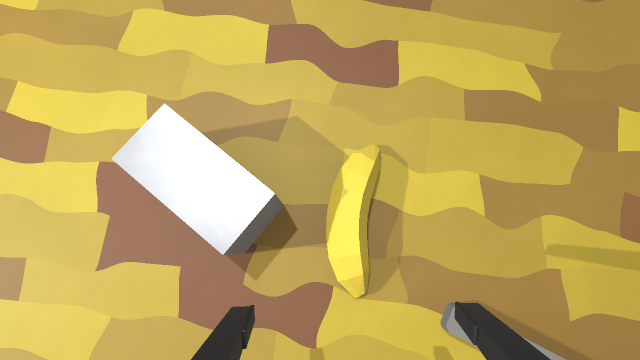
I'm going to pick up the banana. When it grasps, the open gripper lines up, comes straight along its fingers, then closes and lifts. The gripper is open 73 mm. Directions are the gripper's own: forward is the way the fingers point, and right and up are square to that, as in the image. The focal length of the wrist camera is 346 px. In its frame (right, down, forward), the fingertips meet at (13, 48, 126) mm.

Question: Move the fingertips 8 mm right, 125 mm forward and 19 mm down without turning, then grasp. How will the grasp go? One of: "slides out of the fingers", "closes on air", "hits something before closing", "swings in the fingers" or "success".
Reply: success

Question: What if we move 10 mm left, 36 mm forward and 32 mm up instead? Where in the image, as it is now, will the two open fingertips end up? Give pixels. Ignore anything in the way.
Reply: (244, 205) and (405, 203)

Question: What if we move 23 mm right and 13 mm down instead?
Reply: (318, 343) and (514, 340)

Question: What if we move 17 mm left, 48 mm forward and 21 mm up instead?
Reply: (236, 222) and (384, 220)

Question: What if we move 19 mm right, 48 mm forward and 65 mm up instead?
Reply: (308, 129) and (461, 128)

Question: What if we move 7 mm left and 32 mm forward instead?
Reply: (252, 275) and (411, 273)

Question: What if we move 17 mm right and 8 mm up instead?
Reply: (300, 292) and (501, 289)
